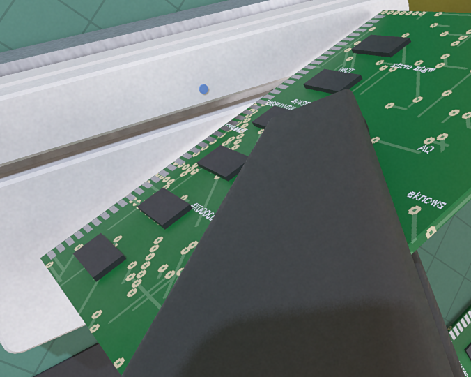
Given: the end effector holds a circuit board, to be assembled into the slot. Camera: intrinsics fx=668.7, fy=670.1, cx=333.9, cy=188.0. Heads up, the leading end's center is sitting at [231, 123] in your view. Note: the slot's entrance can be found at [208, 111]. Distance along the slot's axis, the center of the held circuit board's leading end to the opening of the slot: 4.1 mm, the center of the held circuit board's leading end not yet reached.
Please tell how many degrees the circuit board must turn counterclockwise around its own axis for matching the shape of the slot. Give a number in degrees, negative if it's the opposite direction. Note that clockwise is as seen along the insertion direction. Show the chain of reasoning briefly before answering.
Across its leading end, its midline runs from [52, 253] to [376, 18]
Matched to the slot, that would run from [18, 193] to [390, 70]
So it's rolled about 17° counterclockwise
=> -17
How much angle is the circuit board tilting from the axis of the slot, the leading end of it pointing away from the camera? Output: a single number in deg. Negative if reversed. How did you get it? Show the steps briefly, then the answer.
If it were straight, the circuit board would be seen about 28° from end-on
It's seen about 28° from end-on
Its tail end leans 28 - 28 = 0°
=> 0
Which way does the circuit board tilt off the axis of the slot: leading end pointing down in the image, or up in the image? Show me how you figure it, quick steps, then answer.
Leading end at [231, 123]
50 mm back along its center line: [374, 172]
If it were straight, that would be at [373, 184]
The difference has a component of 12.0 px up in the image
At about 6.44 px/mm, that's 12.0 / 6.44 = 1.9 mm
Its tail end leans asin(1.9 / 50) = 2° that way, so its leading end points down in the image
=> Down
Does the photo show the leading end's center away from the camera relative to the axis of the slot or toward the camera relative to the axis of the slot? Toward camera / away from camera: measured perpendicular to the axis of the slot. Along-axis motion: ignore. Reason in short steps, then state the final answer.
Leading end at [231, 123], slot at [208, 111]
Gap along the axis ≈ 4.1 mm
Pushed straight in, it lands at [223, 119]
Its miss has a component of 17.8 px away from the camera
Scale that way ≈ 4.19 px/mm
Offset = 17.8 / 4.19 = 4.2 mm
=> Away
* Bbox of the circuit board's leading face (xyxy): [50, 15, 377, 256]
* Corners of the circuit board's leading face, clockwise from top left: [50, 250], [375, 15], [377, 21], [55, 256]
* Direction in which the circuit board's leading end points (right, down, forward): [-0.57, -0.23, 0.79]
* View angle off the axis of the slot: 26°
